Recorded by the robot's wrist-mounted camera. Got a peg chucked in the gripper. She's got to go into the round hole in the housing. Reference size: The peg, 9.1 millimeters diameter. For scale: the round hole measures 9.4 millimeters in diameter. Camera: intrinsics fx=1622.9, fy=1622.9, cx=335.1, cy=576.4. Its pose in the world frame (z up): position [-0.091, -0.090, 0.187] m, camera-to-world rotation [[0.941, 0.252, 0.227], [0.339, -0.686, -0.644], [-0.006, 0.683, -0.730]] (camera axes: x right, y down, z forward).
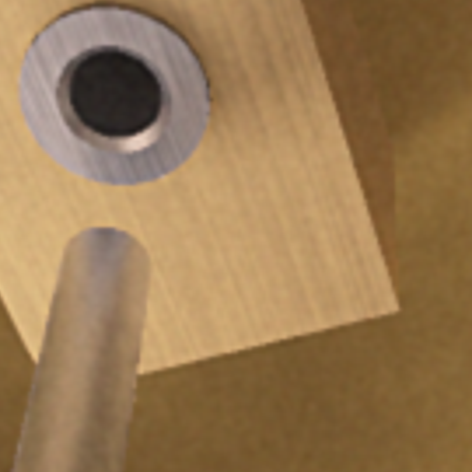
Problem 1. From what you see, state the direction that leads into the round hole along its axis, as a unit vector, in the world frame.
[0.00, 0.00, -1.00]
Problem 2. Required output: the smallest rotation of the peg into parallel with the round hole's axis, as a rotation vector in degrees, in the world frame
[0, 0, 0]
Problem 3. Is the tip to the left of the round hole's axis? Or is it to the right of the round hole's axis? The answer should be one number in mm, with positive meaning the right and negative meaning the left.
+3
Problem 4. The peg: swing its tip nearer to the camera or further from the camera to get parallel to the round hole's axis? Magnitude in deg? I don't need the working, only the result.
0.5° nearer
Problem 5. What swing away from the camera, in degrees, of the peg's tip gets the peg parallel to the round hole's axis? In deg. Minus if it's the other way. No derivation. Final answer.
-0.5
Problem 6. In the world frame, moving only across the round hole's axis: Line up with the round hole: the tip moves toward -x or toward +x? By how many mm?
3 mm -x
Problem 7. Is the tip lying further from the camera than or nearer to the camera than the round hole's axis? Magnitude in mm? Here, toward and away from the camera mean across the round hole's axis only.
12 mm further
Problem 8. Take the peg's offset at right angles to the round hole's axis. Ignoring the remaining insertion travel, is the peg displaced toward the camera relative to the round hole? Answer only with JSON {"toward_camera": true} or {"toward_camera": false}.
{"toward_camera": false}
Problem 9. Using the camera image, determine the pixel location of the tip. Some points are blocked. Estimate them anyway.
(106, 266)
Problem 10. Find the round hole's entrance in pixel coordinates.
(114, 100)
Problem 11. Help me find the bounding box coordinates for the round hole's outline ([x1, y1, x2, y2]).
[66, 55, 161, 143]
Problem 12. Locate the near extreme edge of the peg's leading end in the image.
(115, 228)
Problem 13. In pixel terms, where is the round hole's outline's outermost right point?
(160, 112)
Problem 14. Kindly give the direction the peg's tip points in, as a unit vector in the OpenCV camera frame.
[0.00, -0.68, 0.73]
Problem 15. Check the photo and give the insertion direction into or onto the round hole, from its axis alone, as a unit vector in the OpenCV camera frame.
[0.01, -0.68, 0.73]
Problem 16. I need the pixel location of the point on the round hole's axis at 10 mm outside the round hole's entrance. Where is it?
(103, 149)
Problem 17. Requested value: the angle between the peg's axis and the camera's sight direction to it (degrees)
32.8
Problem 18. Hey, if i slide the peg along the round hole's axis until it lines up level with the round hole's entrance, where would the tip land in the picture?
(118, 209)
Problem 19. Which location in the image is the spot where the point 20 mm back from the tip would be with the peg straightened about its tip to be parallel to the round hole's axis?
(82, 386)
